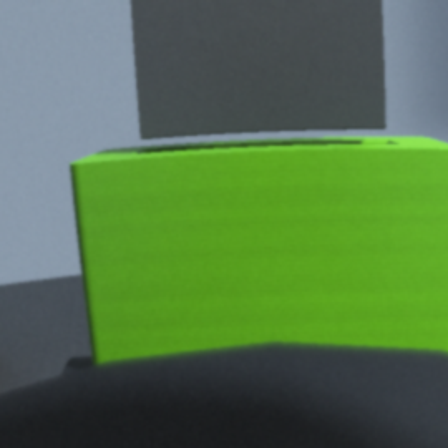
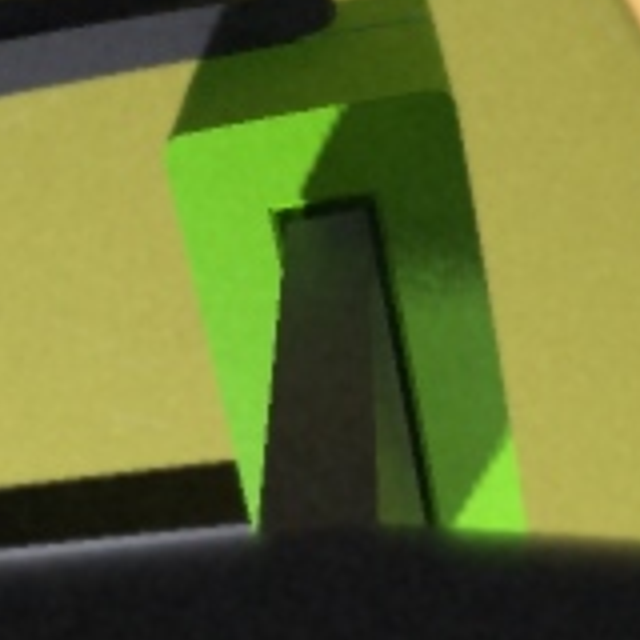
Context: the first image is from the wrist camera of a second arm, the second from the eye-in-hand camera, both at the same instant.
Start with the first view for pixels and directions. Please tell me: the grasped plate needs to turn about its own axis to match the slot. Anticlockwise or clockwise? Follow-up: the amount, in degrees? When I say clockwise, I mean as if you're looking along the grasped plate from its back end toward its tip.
0 deg
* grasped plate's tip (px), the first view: (263, 131)
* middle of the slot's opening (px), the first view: (266, 144)
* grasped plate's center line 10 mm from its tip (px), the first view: (258, 43)
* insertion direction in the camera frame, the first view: [0.05, 0.91, 0.41]
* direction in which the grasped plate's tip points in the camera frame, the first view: [0.05, 0.91, 0.41]
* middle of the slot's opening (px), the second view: (364, 398)
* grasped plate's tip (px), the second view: (364, 403)
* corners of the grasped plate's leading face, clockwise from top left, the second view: (286, 222), (365, 208), (433, 569), (361, 580)
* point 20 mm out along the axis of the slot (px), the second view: (366, 537)
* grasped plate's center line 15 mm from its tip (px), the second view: (366, 505)
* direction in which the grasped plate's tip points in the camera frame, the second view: [0.07, -0.54, 0.84]
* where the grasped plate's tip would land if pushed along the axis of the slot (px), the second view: (364, 394)
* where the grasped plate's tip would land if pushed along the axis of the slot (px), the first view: (263, 144)
